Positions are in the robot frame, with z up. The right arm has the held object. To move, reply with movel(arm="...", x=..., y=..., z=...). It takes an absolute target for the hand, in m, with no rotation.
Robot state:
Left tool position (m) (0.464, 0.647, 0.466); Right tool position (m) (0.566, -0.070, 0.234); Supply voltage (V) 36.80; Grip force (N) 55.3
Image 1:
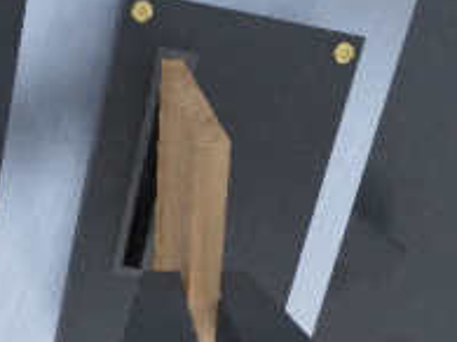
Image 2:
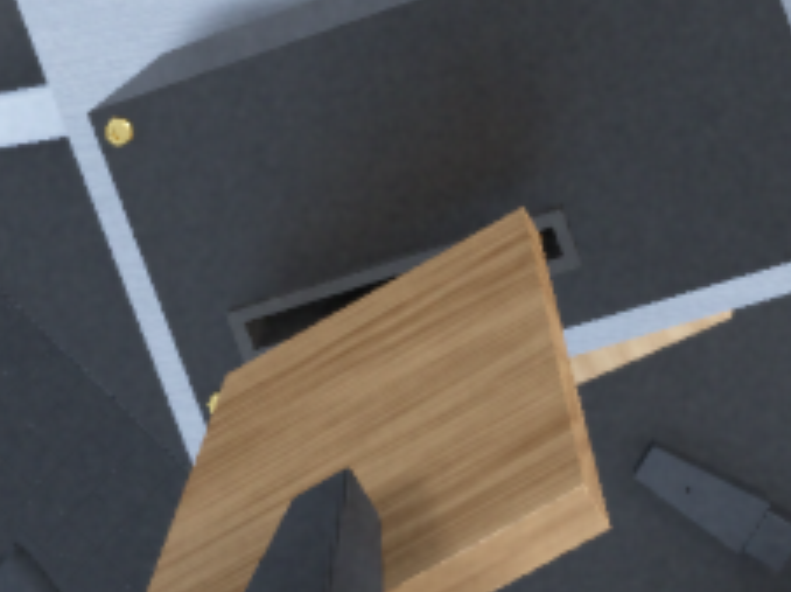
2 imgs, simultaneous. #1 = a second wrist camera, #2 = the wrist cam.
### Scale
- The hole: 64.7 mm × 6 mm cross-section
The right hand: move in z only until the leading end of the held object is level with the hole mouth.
movel(arm="right", x=0.566, y=-0.070, z=0.223)
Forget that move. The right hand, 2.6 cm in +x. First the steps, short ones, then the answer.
Now at (0.566, -0.070, 0.234)
Move by (0.026, 0.000, 0.000)
x: 0.566 + 0.026 = 0.592
y: -0.070 + 0.000 = -0.070
z: 0.234 + 0.000 = 0.234
Answer: movel(arm="right", x=0.592, y=-0.070, z=0.234)
